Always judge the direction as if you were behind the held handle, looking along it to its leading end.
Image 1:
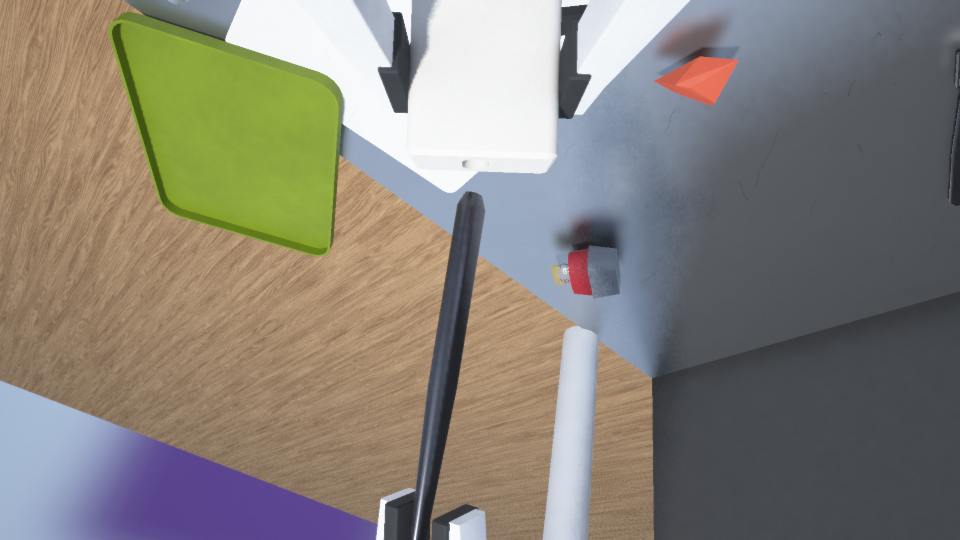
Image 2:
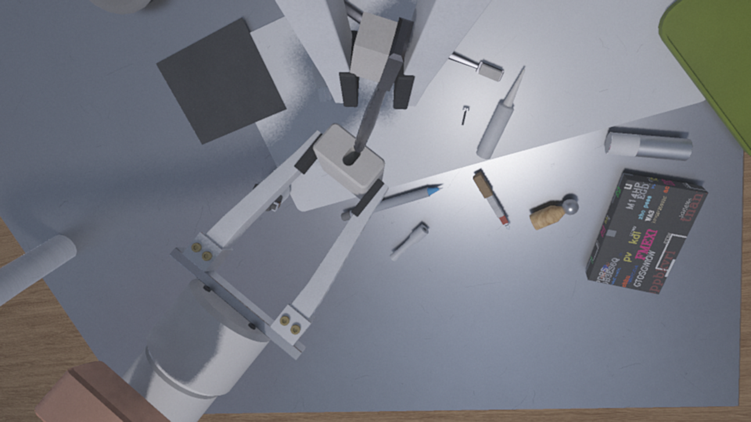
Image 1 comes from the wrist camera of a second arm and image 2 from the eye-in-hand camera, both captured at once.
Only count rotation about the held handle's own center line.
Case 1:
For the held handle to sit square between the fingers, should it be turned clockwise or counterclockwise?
counterclockwise
